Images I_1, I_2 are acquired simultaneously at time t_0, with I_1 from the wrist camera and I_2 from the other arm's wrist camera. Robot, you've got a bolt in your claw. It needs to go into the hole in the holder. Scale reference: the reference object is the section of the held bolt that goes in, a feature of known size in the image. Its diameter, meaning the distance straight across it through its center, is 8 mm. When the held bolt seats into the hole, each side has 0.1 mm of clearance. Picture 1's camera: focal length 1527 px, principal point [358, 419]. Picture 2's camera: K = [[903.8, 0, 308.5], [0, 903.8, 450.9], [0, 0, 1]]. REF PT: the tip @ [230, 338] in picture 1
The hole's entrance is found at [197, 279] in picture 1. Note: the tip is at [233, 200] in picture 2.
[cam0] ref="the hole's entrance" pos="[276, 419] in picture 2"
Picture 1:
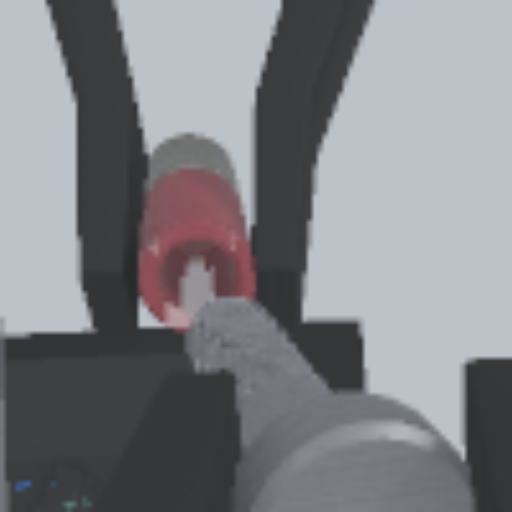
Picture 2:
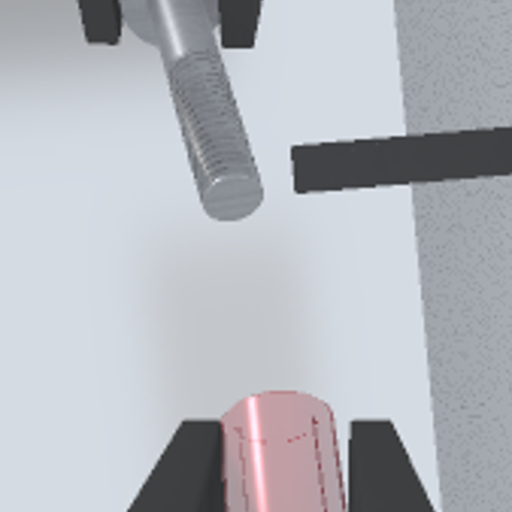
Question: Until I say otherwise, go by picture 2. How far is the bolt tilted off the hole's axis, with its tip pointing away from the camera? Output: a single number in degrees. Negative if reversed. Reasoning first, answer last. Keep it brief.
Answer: Tip at [233, 200]
30 mm back along its center line: [186, 40]
If it were straight, that would be at [218, 39]
The difference has a component of 3.7 px toward the camera
At about 6.47 px/mm, that's 3.7 / 6.47 = 0.6 mm
Its rear end leans asin(0.6 / 30) = 1° that way, so its tip points away from the camera
Final answer: 1
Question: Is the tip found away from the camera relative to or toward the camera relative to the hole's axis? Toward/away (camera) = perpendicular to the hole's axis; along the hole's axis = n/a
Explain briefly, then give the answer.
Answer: Picture 2: tip at [233, 200], hole at [276, 419]
Picture 1: tip at [230, 338], hole at [197, 279]
Let g be the gap along the axis, d the offset away from picture 2's camera, and s the offset to the right in picture 2
s ≈ -2.4 mm
In picture 2 it looks 27.1 mm out along the axis: 0.86 g - 0.51 d - 0.01 s = 27.1
In picture 1 it looks 5.3 mm out along the axis: 0.27 g + 0.96 d - 0.03 s = 5.3
Solving: g = 29.8 mm, d = -2.9 mm
Final answer: Toward
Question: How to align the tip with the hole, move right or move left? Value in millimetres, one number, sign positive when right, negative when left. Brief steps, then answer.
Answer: Tip at [233, 200], hole at [276, 419]
Gap along the axis ≈ 29.9 mm
Pushed straight in, it lands at [253, 408]
Its miss has a component of 22.0 px left
Scale that way ≈ 9.32 px/mm
Offset = 22.0 / 9.32 = 2.4 mm
Final answer: 2.4
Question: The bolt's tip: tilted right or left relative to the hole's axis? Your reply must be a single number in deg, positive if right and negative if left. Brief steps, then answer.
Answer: Tip at [233, 200]
30 mm back along its center line: [186, 40]
If it were straight, that would be at [218, 39]
The difference has a component of 32.1 px left
At about 7.3 px/mm, that's 32.1 / 7.3 = 4.4 mm
Its rear end leans asin(4.4 / 30) = 8° that way, so its tip points right
Final answer: 8
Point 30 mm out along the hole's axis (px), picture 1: [204, 372]
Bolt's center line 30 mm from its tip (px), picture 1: [312, 459]
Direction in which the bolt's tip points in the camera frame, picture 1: [-0.26, -0.32, 0.91]
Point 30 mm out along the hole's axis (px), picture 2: [254, 214]
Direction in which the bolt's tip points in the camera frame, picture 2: [0.25, 0.86, -0.45]
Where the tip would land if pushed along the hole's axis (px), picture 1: [219, 251]
